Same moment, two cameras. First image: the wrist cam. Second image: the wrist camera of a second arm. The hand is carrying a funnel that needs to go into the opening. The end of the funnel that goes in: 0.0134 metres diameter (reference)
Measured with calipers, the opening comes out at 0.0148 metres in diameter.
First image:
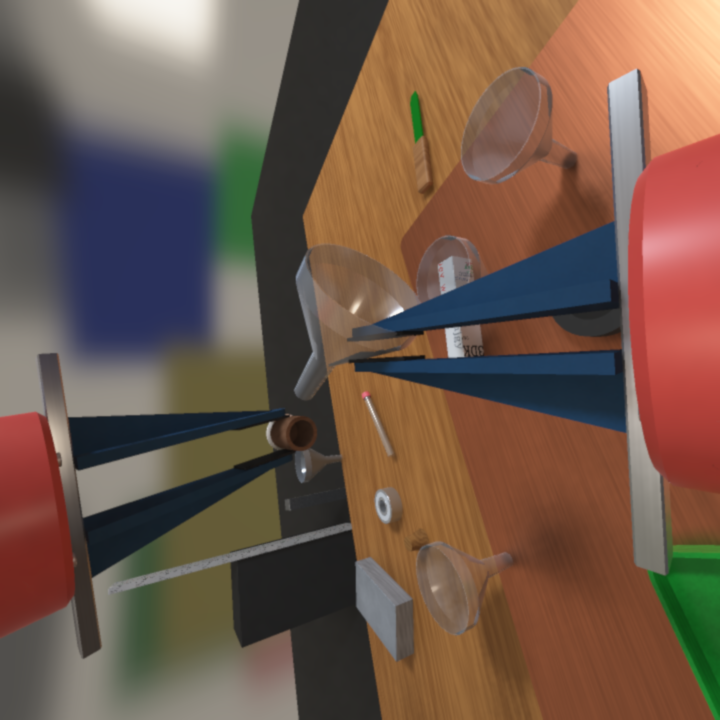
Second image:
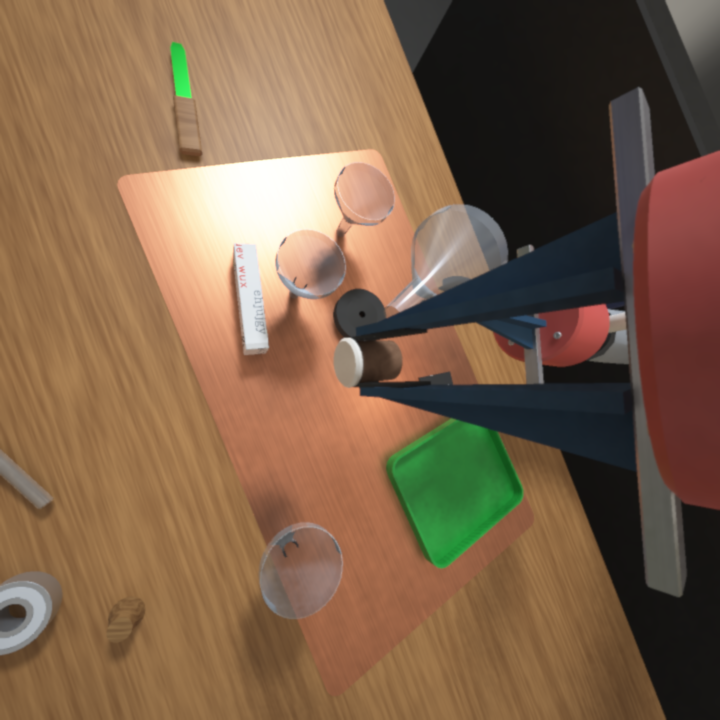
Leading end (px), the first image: [303, 392]
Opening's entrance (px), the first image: [301, 433]
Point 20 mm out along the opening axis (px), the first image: [319, 434]
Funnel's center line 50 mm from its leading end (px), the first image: [343, 327]
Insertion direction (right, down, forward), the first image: [-0.59, 0.14, 0.79]
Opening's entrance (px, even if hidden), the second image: [389, 360]
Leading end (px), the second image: [392, 315]
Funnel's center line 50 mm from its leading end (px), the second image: [440, 271]
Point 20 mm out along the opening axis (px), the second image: [420, 358]
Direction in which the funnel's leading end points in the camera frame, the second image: [-0.61, 0.58, -0.54]
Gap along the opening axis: 6 mm
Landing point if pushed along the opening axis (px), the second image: [383, 315]
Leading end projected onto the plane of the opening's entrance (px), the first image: [299, 393]

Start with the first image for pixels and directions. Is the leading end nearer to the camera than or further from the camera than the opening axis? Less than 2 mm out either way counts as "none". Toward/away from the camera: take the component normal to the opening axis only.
none

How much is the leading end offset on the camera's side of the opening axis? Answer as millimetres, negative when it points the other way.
2

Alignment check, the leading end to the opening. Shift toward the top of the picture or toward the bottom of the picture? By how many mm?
Down, 22 mm

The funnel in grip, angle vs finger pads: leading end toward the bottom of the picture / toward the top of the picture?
Down

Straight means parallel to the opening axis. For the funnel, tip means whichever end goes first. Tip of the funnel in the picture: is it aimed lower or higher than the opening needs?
lower
